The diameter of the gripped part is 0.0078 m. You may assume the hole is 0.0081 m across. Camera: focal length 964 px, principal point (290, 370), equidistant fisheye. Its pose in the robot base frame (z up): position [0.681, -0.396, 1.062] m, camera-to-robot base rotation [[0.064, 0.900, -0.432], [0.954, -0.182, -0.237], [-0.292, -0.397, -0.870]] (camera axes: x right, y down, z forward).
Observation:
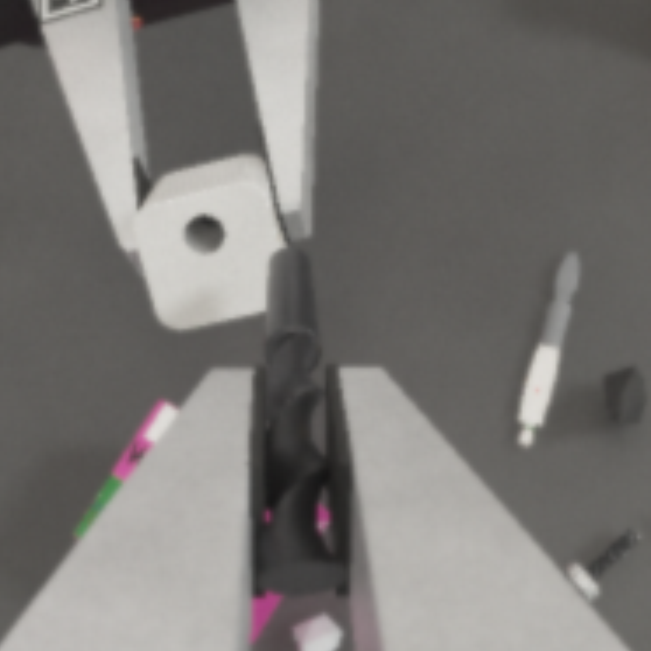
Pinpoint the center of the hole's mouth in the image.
(204, 234)
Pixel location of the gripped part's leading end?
(289, 266)
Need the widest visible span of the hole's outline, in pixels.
42 px
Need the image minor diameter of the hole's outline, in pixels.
40 px
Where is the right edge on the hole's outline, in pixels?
(225, 234)
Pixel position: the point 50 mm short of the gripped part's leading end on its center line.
(293, 371)
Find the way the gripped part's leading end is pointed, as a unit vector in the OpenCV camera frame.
[-0.01, -0.37, 0.93]
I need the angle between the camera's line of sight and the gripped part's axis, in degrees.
16°
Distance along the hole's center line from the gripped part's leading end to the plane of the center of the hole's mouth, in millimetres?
Hard to tell from nearly end-on: roughly 11 to 31 mm. A look from the side would settle it.
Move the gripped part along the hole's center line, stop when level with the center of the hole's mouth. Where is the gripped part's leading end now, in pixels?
(288, 245)
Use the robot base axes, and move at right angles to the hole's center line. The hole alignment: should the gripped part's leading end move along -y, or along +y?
-y
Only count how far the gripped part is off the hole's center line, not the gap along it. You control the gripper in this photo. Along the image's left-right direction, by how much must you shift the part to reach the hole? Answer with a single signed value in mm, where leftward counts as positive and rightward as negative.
+16 mm
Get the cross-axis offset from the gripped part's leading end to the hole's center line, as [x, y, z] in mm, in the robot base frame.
[-2.4, -14.9, 6.4]
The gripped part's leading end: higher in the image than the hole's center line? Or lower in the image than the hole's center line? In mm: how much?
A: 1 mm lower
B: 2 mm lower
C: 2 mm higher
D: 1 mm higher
B
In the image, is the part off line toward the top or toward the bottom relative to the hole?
Toward the bottom
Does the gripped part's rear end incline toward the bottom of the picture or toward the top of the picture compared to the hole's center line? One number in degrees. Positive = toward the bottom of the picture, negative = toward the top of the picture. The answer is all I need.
0
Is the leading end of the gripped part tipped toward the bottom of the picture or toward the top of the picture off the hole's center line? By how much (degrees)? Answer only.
0°
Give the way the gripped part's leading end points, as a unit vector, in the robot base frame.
[-0.74, -0.16, -0.66]
